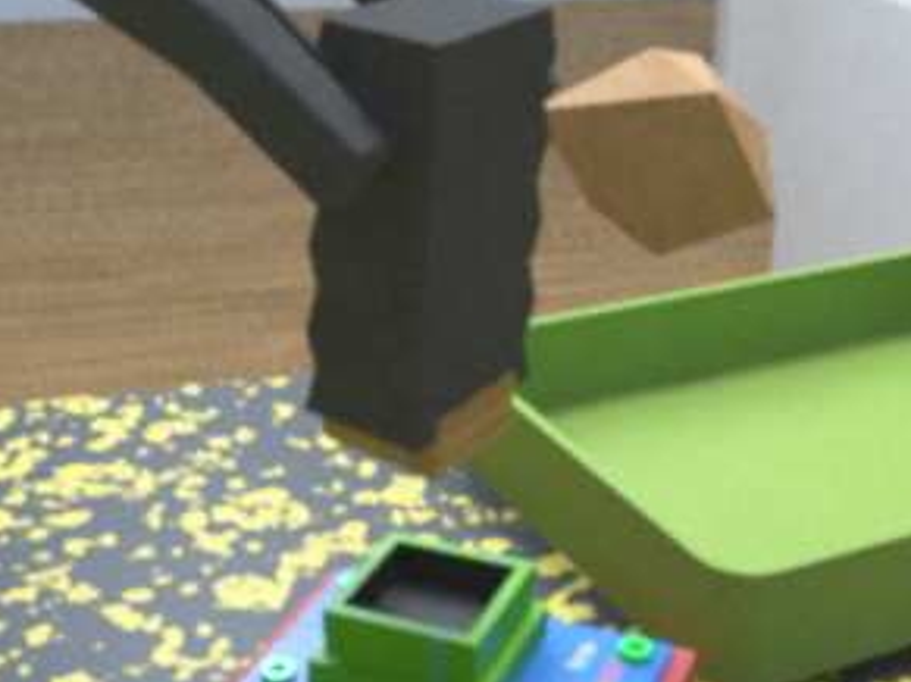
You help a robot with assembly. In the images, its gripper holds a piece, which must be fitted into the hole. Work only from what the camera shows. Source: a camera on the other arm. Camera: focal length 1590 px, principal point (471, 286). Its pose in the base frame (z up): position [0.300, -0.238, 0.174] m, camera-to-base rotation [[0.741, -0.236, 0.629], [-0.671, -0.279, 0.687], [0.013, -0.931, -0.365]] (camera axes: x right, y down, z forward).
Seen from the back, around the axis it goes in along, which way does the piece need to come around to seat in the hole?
Counterclockwise
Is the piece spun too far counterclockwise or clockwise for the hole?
Clockwise
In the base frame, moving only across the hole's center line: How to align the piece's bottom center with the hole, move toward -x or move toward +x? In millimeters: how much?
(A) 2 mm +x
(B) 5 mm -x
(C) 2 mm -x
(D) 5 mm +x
C
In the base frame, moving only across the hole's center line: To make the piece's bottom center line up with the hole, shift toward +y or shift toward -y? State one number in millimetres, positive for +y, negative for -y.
-6
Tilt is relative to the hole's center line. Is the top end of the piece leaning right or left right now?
Right
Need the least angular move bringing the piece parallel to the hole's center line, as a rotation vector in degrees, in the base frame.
[-4, 0, 0]
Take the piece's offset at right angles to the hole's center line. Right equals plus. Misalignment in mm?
-2 mm
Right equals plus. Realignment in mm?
2 mm
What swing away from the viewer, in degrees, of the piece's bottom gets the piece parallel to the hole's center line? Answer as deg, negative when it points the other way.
-2.9
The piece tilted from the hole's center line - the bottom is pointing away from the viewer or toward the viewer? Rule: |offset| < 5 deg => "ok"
ok
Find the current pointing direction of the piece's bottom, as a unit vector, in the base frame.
[0.00, 0.07, -1.00]
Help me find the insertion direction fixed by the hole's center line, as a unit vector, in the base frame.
[0.00, 0.00, -1.00]
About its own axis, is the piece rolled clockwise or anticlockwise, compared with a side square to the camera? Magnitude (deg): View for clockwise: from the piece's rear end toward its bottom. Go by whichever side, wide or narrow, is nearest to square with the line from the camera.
clockwise, 33.4 deg
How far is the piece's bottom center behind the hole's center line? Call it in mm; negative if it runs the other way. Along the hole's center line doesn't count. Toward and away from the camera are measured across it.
6
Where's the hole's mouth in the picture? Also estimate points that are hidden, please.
(431, 585)
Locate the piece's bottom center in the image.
(417, 434)
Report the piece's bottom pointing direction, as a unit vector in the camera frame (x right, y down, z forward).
[-0.06, 0.91, 0.41]
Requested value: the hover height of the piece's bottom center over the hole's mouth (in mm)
24 mm
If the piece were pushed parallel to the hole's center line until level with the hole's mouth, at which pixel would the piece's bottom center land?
(417, 564)
